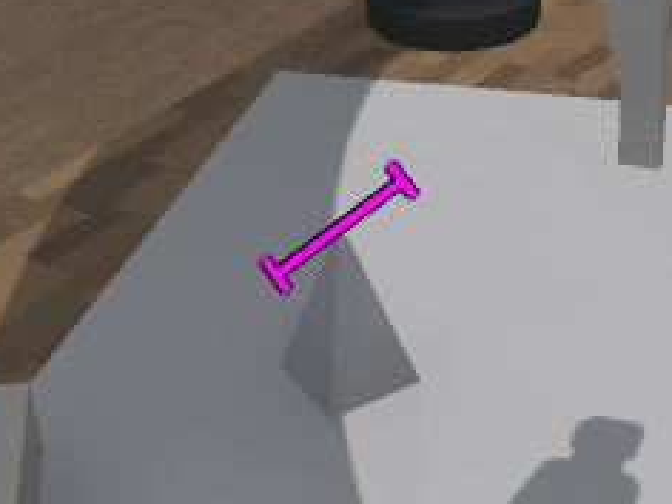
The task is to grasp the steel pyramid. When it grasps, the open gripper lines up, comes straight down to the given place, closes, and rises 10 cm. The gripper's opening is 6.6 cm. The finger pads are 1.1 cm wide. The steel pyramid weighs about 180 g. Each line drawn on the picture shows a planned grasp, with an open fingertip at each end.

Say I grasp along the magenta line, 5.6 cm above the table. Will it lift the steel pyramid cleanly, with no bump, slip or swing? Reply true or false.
false
